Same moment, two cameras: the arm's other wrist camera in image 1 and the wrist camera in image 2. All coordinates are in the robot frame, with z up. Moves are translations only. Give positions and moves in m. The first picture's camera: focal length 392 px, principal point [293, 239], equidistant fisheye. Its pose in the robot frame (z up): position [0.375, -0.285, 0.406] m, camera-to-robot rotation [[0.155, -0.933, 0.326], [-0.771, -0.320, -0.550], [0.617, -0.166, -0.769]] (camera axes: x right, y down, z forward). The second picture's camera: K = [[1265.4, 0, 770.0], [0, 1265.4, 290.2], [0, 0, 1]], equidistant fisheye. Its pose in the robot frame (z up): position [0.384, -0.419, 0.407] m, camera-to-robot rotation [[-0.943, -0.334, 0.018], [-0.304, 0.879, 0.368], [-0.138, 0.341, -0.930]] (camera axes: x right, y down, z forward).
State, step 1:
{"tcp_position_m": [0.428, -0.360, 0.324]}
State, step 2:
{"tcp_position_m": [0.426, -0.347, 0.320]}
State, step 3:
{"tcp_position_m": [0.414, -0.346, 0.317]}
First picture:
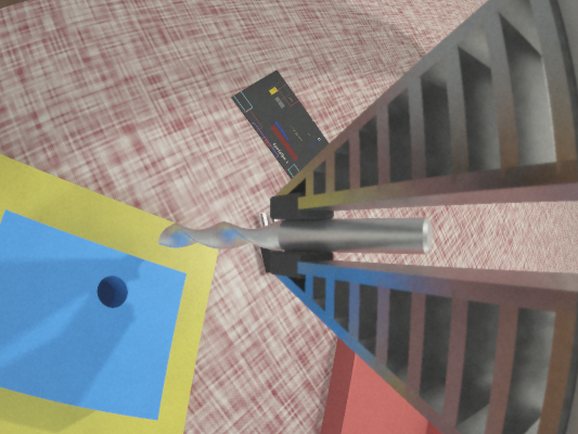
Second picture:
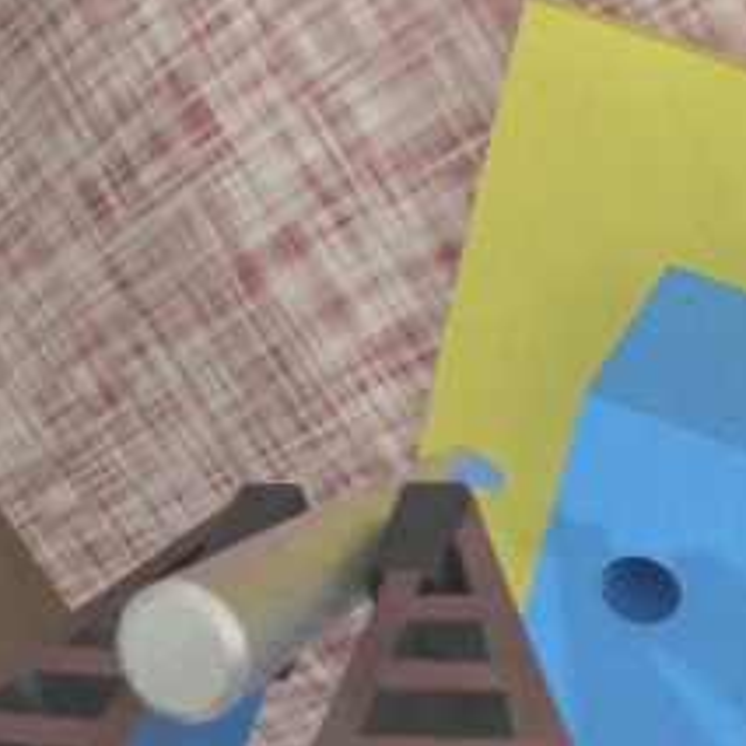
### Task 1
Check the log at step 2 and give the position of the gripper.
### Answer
[0.426, -0.347, 0.320]
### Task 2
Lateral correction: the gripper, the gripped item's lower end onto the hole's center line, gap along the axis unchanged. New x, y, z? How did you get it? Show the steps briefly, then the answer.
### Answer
Now at [0.414, -0.346, 0.317]
Move by [-0.025, 0.013, 0.000]
x: 0.414 - 0.025 = 0.389
y: -0.346 + 0.013 = -0.333
z: 0.317 + 0.000 = 0.317
=> [0.389, -0.333, 0.317]
